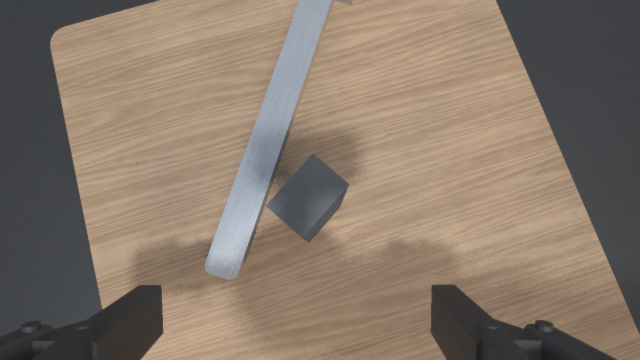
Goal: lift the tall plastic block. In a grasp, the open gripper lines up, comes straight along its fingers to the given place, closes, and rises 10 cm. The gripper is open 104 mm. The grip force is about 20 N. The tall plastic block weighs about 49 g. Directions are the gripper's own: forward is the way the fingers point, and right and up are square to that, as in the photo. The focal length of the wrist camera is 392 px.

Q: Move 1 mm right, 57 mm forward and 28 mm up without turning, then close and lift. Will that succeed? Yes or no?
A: Yes

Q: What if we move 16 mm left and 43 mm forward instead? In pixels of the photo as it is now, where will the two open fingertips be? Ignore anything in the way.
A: [165, 274] and [374, 273]

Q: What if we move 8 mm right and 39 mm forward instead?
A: [211, 277] and [425, 276]

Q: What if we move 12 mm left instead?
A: [131, 309] and [400, 309]

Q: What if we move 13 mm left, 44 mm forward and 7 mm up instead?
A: [171, 258] and [380, 258]
